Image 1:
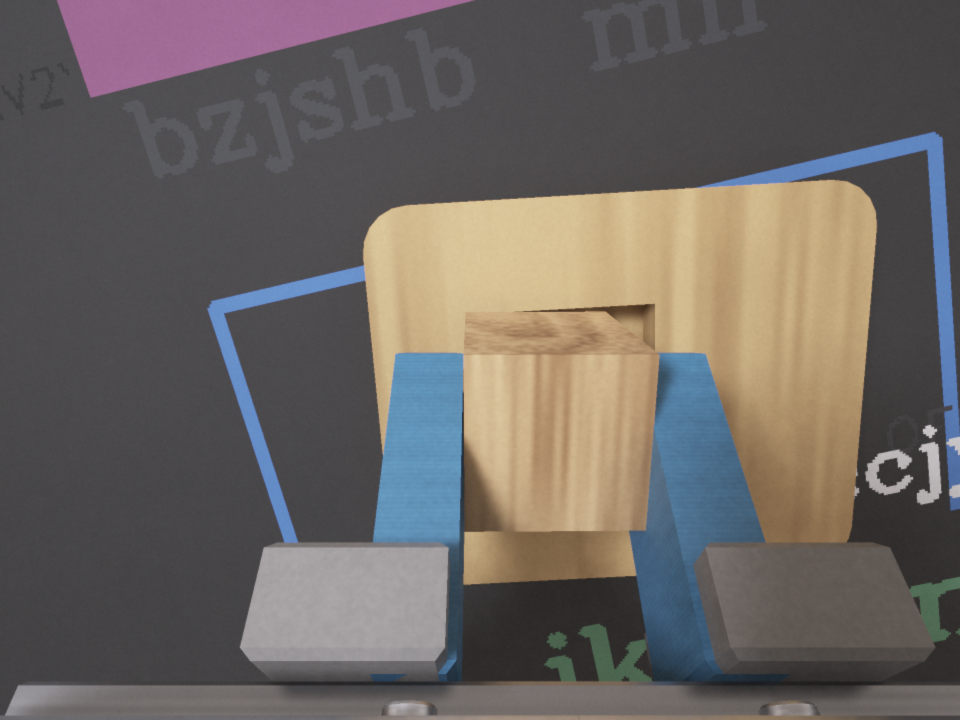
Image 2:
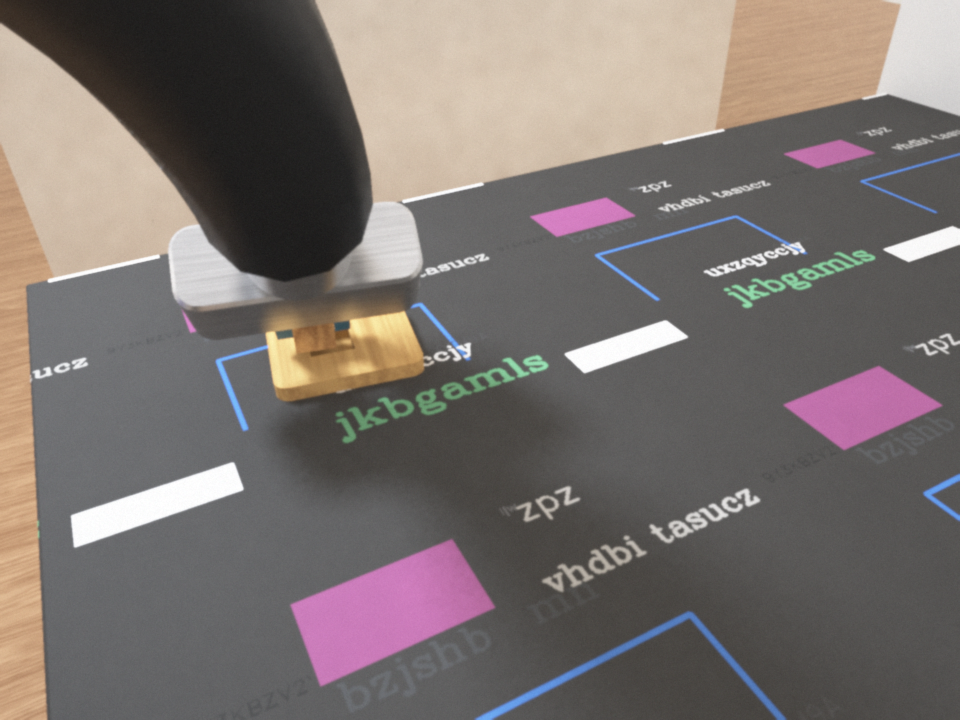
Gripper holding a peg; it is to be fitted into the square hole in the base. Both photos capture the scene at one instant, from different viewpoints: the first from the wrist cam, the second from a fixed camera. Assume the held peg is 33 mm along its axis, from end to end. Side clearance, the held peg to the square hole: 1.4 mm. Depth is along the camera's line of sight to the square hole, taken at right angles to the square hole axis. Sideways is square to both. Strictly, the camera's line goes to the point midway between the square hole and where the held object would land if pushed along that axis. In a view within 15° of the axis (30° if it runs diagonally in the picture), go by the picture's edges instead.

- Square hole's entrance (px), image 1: (580, 381)
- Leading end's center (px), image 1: (534, 379)
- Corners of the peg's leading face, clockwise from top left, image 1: (465, 312), (605, 311), (598, 442), (466, 443)
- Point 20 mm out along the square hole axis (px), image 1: (600, 412)
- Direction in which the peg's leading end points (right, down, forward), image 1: [-0.01, -0.25, 0.97]
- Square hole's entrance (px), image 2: (329, 340)
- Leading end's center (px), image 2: (315, 339)
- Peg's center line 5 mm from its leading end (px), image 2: (314, 333)
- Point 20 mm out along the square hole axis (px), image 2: (325, 315)
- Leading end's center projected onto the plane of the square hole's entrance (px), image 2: (315, 342)
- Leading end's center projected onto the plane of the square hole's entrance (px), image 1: (533, 376)

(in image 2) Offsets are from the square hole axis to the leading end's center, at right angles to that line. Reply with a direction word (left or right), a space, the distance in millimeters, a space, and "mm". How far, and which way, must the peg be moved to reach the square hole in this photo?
right 9 mm

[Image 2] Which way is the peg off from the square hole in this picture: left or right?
left

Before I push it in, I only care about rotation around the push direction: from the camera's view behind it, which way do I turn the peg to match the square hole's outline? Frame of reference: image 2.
Counterclockwise

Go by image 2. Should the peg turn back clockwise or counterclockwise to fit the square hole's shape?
counterclockwise

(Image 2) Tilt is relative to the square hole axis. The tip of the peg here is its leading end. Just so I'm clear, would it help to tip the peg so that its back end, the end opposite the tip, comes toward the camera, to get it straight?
No

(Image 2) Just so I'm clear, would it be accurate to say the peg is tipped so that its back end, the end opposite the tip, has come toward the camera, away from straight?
Yes
